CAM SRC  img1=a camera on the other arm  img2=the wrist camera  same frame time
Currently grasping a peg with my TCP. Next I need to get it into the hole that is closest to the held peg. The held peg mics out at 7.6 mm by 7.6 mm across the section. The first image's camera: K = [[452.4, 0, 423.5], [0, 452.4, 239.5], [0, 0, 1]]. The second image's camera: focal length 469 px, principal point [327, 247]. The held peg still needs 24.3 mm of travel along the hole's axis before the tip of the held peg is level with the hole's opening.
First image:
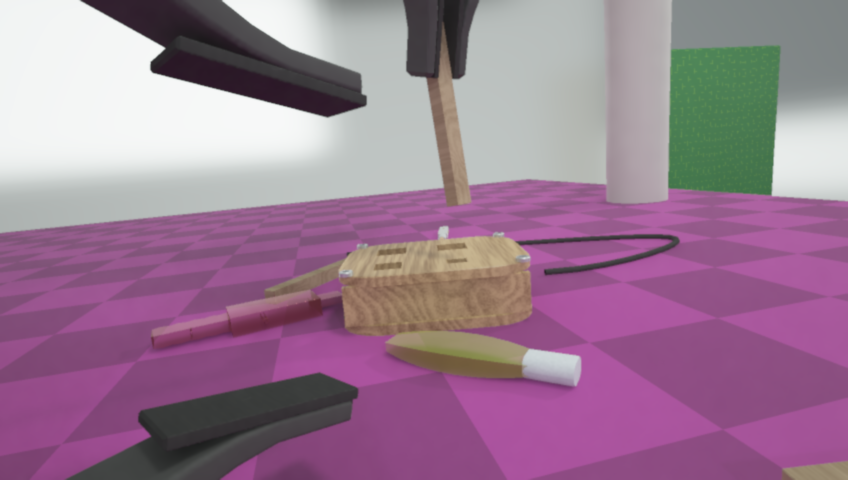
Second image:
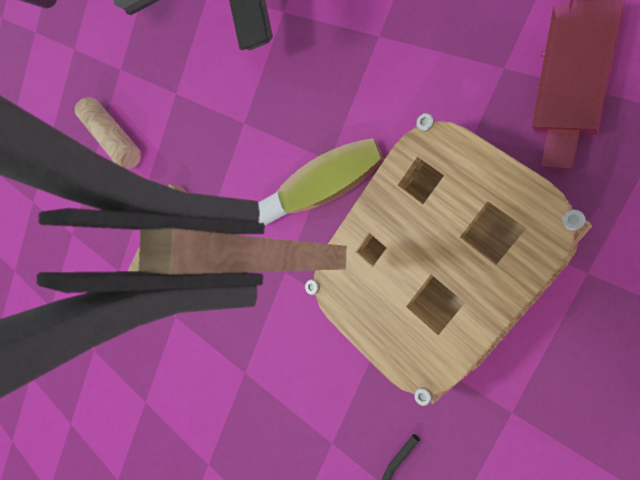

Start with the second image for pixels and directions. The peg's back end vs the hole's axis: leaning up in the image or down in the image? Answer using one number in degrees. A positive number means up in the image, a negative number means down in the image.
1
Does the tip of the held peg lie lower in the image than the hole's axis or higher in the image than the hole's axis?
Lower
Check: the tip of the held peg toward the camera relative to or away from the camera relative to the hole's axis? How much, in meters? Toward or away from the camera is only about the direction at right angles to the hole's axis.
Away, 0.0008 m
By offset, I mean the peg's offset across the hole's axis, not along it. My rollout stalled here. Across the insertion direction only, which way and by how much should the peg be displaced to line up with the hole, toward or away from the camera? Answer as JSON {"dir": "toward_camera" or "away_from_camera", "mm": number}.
{"dir": "toward_camera", "mm": 0.8}
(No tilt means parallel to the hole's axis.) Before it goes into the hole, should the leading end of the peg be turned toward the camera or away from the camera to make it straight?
toward
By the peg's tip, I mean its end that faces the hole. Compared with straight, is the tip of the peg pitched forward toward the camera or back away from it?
The tip is pitched back away from the camera.
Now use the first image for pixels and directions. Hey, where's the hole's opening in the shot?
[456, 260]
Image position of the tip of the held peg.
[459, 204]
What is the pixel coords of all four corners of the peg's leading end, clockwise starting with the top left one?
[446, 206], [460, 204], [471, 202], [458, 205]
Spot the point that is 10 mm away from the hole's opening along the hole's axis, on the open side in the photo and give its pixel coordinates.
[455, 238]
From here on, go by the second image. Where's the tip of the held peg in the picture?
[335, 257]
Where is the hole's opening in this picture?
[371, 249]
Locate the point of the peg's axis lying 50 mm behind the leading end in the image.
[248, 254]
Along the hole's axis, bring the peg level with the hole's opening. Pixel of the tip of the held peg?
[368, 257]
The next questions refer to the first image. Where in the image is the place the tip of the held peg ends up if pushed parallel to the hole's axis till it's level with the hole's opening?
[462, 259]
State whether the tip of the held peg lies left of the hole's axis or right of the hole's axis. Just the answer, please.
Right
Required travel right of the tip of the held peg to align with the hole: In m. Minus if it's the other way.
-0.0027
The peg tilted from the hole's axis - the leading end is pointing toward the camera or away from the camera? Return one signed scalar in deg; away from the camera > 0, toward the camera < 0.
-5
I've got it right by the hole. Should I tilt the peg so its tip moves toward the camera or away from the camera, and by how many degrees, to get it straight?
Tip away from the camera, 5°
